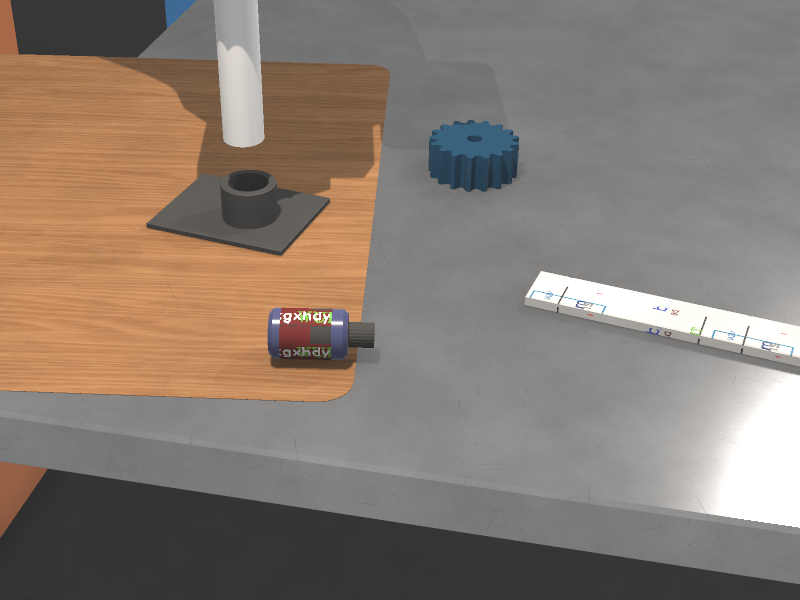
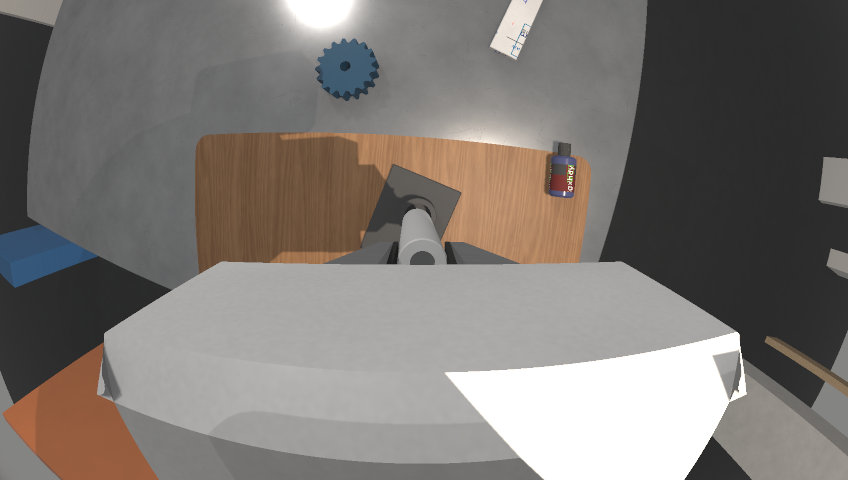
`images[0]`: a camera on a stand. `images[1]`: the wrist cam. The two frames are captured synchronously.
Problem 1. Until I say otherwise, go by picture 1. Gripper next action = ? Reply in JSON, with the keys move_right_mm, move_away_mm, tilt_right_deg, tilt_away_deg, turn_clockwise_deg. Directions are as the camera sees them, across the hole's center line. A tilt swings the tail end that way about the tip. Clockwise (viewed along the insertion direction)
{"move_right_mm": 1.1, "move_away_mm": -0.4, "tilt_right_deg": 0, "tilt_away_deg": 2, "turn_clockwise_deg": 0}
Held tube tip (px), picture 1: (243, 137)
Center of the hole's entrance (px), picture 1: (248, 182)
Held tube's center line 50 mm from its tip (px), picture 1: (238, 49)
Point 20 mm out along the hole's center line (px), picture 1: (246, 148)
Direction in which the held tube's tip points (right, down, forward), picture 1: [-0.02, 0.82, 0.57]
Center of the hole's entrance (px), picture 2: (417, 216)
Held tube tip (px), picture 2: (416, 223)
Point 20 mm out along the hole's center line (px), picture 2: (417, 220)
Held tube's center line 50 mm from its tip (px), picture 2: (418, 236)
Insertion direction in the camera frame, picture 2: [0.00, -0.20, 0.98]
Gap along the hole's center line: 2.61 cm
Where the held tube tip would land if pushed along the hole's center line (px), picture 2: (417, 218)
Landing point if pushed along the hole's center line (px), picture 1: (246, 181)
